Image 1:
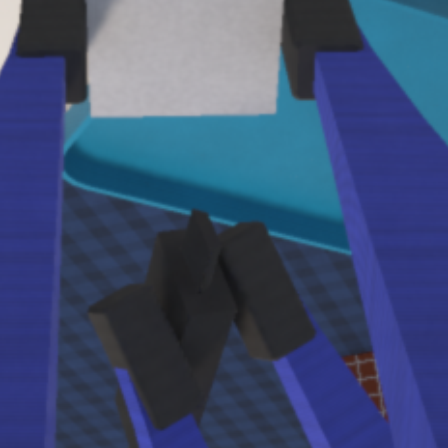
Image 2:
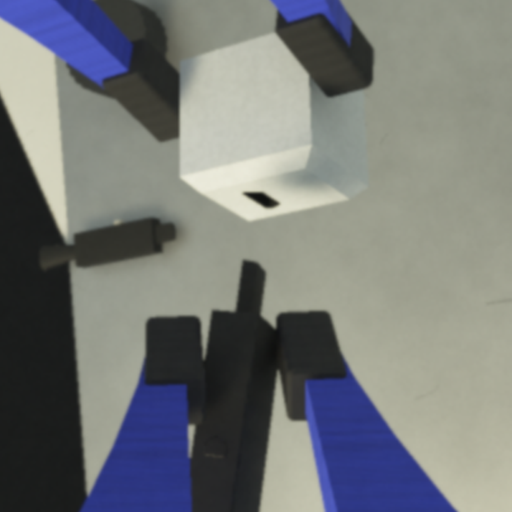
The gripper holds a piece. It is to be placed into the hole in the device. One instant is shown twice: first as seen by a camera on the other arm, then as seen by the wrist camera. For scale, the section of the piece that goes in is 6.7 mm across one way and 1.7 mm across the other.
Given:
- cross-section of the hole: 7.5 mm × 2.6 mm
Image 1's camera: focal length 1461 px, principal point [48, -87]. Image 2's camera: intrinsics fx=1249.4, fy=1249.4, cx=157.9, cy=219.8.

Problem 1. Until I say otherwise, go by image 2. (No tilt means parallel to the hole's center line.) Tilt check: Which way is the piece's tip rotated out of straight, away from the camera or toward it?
The tip is rotated 4° toward the camera.
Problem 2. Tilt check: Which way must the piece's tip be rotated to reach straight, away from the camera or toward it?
The tip must be rotated 4° away from the camera.
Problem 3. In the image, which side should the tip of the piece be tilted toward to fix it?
Left
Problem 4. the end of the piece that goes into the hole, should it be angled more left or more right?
left
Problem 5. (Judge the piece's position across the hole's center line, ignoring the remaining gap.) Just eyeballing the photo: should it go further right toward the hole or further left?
It should go further right.
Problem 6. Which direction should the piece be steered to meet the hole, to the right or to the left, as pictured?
It should be steered to the right.
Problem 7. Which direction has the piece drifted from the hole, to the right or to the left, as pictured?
It has drifted to the left.
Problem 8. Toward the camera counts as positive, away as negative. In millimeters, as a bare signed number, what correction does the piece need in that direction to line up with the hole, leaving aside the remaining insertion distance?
-12.4
